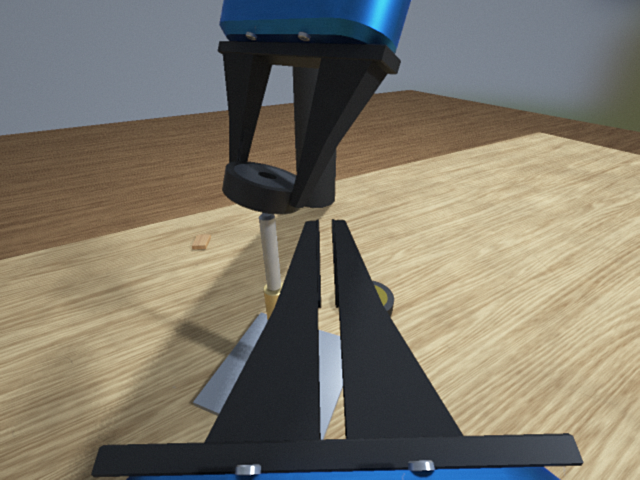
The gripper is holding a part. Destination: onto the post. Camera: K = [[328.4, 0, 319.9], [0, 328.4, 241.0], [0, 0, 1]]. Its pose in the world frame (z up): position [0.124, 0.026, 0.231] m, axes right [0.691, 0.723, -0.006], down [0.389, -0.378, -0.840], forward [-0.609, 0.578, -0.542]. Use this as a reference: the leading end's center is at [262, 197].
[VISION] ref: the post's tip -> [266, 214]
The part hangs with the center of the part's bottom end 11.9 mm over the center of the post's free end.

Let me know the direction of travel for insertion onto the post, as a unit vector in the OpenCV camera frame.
[0.01, 0.84, 0.54]

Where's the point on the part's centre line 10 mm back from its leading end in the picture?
[266, 180]

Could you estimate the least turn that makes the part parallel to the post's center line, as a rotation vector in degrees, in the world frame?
[16, -6, 0]

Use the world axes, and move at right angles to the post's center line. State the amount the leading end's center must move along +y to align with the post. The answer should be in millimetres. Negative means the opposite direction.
3

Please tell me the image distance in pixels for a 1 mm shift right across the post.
1.8

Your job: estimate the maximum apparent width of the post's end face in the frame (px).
10

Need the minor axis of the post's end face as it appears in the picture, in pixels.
5

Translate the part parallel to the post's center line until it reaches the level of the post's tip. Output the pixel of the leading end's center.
[264, 217]

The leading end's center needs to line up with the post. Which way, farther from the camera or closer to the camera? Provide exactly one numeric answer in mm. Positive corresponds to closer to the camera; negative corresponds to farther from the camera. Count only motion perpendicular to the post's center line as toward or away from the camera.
-4

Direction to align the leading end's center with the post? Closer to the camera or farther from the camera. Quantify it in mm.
4 mm farther

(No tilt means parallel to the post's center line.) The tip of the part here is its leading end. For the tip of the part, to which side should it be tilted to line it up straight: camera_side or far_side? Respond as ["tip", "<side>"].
["tip", "far_side"]

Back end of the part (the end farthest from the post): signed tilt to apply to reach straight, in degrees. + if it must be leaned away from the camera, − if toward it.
-4°

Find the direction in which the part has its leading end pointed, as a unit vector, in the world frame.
[-0.11, -0.28, -0.95]

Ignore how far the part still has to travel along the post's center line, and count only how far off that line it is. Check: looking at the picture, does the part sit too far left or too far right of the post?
Too far left

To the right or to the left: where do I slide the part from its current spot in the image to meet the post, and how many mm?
To the right, 1 mm

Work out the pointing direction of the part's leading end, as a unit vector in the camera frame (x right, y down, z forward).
[-0.27, 0.86, 0.42]

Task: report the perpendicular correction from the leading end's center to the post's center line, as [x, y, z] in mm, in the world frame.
[-2.6, 3.0, 0.0]

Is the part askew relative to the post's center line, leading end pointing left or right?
left
